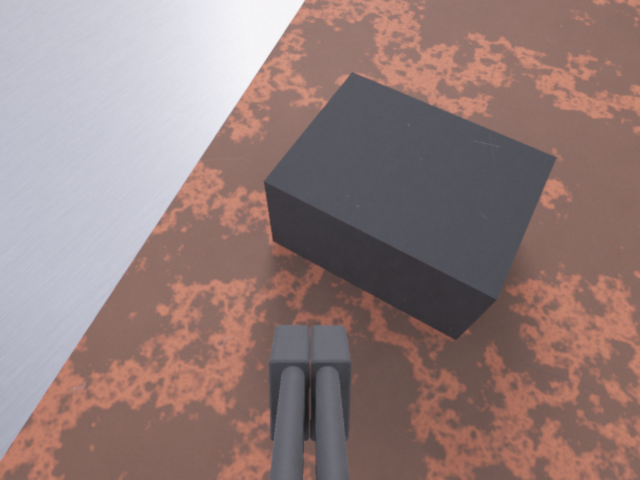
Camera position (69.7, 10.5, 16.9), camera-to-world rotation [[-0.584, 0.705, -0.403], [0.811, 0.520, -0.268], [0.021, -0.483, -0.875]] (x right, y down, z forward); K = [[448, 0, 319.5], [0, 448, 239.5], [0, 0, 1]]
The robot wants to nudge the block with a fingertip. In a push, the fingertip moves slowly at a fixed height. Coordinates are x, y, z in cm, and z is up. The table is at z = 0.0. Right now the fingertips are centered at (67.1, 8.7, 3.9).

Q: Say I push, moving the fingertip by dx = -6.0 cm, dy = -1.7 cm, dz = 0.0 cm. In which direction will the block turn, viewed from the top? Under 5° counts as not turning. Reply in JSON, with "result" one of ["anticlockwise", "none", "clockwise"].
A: {"result": "clockwise"}
